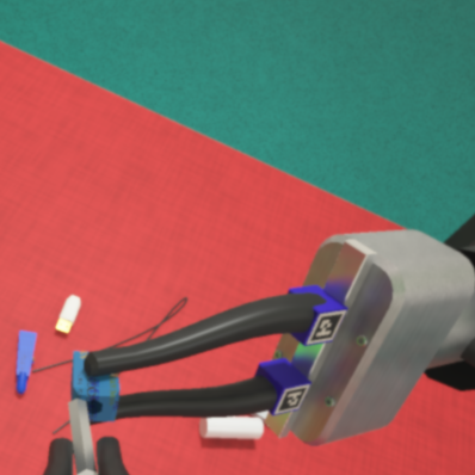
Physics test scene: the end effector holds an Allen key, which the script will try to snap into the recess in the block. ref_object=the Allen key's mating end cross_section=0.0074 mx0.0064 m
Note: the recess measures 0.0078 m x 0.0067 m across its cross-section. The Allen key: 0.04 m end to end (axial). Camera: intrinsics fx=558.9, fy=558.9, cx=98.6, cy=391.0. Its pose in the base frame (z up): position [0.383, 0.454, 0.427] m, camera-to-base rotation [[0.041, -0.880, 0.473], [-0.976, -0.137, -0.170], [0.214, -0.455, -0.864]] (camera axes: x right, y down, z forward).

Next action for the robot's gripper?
Tilt the Allen key's rear end 5° to the left and 3° nearer to the camera, pivoting on its leading end. Roll it 6° clockwise, as seen from its rear end. Shift the Allen key 5.7 mm to the right and 2.6 mm further from the camera. Then push it straight in.
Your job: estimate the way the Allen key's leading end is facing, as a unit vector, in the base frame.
[0.94, 0.09, -0.34]
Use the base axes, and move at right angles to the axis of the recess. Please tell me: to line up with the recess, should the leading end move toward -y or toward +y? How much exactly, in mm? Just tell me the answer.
6.2 mm -y
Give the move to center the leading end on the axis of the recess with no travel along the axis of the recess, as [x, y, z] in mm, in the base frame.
[-0.5, -6.2, -1.2]
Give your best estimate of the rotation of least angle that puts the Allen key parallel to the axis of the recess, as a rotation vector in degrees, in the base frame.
[-2, 2, -5]
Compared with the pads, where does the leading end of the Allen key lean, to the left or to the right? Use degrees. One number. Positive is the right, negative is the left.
-5
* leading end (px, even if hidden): (77, 404)
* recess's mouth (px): (93, 407)
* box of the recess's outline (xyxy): [83, 399, 102, 414]
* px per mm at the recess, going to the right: 2.8
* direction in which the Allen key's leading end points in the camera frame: [-0.12, -0.68, 0.72]
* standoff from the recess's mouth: 1.4 mm
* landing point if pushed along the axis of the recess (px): (77, 402)
